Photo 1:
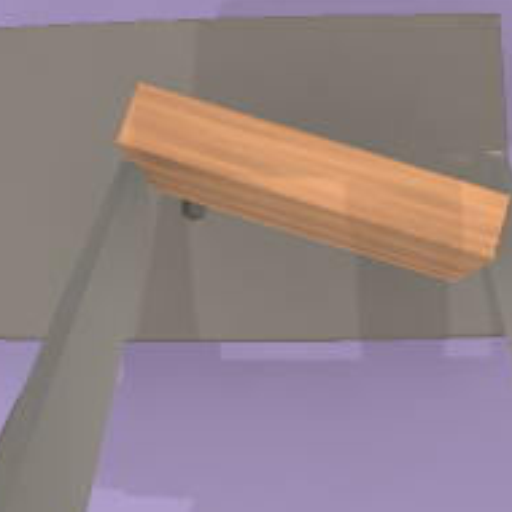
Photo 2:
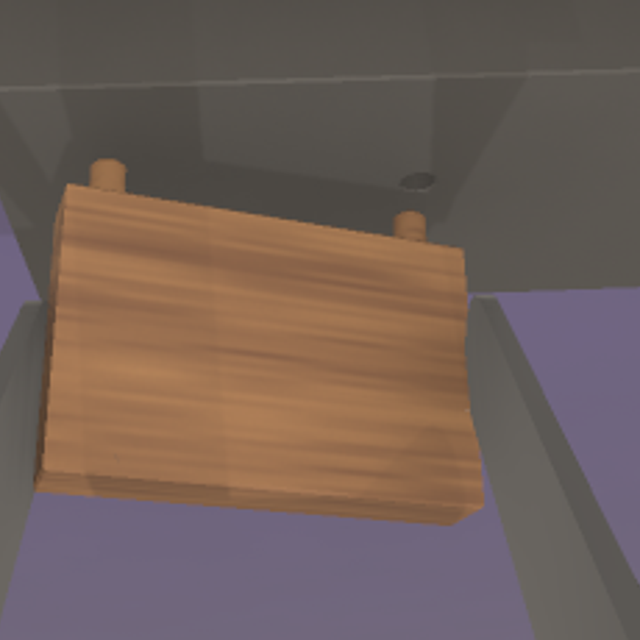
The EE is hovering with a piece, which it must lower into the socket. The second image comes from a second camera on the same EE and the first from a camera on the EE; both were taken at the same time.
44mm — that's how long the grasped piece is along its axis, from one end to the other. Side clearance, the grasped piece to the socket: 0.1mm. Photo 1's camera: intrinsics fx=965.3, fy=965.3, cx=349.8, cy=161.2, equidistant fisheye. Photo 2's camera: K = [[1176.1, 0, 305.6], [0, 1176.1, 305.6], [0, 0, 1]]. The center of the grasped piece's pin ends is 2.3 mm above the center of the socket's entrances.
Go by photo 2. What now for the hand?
Swing the piece's tail end 2.4° right, pivoting on its leading end. Roll it 18.0° counterclockwise, as seen from its tail end. Move the piece 2.7 mm away from the camera. Then guide it straight in.

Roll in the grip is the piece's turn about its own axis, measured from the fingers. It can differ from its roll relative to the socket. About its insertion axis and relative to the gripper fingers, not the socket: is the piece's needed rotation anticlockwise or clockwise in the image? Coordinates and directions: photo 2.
anticlockwise

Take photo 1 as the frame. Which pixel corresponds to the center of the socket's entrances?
(310, 204)

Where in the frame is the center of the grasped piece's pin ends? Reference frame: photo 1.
(311, 217)

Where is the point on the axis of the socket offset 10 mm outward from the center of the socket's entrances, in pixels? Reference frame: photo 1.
(308, 195)

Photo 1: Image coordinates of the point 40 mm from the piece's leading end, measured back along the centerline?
(313, 173)

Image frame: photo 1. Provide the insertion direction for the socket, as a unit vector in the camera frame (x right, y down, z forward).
[0.00, 0.21, 0.98]

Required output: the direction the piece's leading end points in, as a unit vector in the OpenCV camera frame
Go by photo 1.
[-0.05, 0.21, 0.98]

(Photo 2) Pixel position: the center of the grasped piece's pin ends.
(265, 191)

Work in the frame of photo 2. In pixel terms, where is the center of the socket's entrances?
(265, 187)

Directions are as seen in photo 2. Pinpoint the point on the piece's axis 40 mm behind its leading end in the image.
(265, 471)

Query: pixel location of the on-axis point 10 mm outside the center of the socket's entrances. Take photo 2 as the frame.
(268, 250)

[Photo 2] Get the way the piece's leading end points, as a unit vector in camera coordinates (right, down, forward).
[-0.02, -0.90, 0.43]

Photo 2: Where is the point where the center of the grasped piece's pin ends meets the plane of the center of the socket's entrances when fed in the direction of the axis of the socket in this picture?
(264, 177)

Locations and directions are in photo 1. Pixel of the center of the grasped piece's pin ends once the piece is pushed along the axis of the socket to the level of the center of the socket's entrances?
(311, 219)
